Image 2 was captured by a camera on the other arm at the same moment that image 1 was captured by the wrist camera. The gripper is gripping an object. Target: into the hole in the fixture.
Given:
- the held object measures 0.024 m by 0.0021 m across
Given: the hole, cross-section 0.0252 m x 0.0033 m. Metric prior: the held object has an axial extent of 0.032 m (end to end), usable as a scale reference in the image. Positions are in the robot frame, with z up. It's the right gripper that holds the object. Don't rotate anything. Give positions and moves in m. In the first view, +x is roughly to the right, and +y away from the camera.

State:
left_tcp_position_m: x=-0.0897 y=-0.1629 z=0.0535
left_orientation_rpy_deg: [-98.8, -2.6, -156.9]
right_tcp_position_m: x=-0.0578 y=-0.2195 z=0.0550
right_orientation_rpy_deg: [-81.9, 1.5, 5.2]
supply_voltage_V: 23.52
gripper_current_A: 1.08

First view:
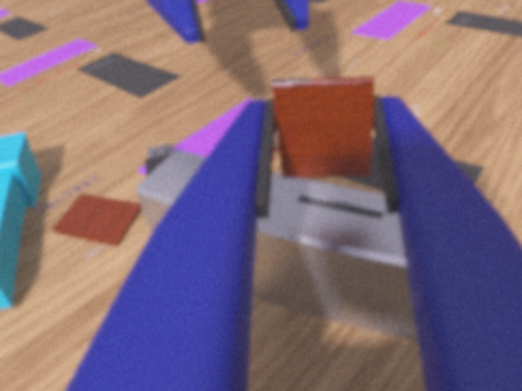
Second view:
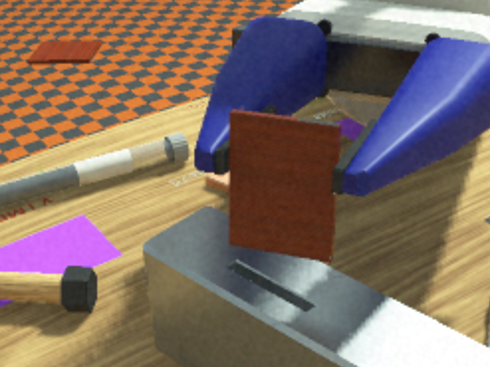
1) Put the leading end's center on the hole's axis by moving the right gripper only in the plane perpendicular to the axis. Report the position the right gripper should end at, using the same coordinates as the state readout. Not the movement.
x=-0.0547 y=-0.2200 z=0.0550
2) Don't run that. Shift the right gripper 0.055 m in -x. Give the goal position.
x=-0.1128 y=-0.2195 z=0.0550
